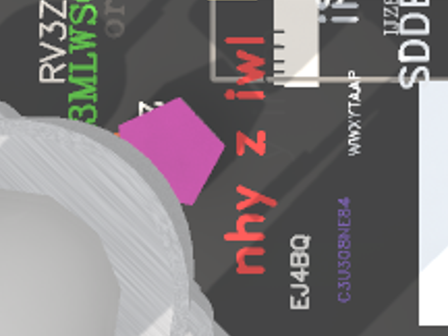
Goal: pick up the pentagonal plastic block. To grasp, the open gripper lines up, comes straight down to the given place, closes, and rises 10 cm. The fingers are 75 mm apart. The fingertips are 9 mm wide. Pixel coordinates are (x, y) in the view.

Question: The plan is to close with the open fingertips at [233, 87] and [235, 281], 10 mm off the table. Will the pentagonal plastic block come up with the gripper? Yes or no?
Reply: No
